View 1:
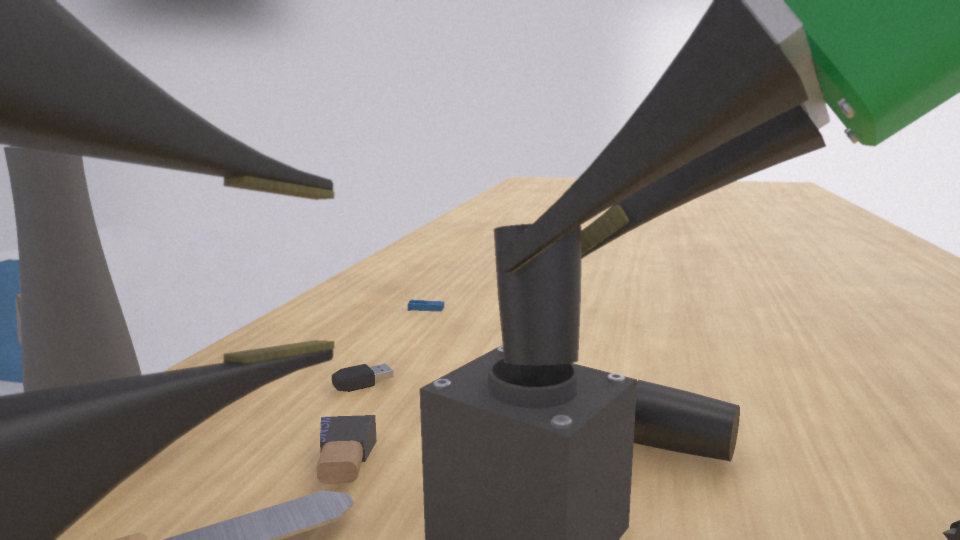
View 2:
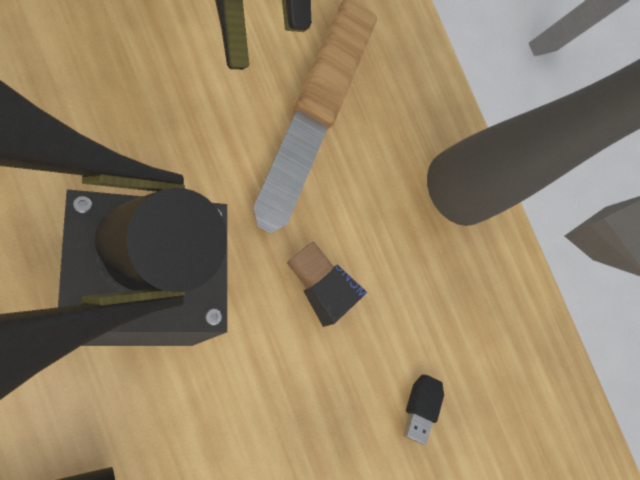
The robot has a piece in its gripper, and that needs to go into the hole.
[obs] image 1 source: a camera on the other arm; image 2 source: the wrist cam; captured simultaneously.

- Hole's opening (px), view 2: [144, 252]
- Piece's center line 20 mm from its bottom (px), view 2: [151, 239]
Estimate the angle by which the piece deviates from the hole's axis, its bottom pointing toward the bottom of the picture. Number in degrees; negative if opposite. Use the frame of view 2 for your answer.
-12.4
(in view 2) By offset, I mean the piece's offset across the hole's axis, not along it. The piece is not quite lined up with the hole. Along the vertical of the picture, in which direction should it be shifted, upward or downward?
Downward
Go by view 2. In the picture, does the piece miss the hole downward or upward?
It misses upward in the picture.
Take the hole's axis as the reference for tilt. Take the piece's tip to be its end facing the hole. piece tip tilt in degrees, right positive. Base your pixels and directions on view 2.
-11.0
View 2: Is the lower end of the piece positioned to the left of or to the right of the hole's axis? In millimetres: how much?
4.9 mm left
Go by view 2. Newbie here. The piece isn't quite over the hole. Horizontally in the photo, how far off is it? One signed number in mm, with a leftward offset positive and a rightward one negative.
+4.9 mm
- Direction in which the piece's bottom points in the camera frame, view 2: [-0.56, 0.00, 0.83]
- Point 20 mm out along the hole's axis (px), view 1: [533, 313]
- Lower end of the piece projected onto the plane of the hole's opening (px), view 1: [540, 375]
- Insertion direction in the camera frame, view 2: [-0.40, 0.24, 0.89]
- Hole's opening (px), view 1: [532, 369]
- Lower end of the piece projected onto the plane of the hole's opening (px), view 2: [130, 243]
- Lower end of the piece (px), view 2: [132, 239]
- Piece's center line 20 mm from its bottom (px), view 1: [539, 300]
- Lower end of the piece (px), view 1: [541, 361]
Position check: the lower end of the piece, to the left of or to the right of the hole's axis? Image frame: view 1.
Right
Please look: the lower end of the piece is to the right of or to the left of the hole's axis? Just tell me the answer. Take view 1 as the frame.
Right
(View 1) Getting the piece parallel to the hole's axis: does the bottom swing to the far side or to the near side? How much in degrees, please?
16.6° to the far side
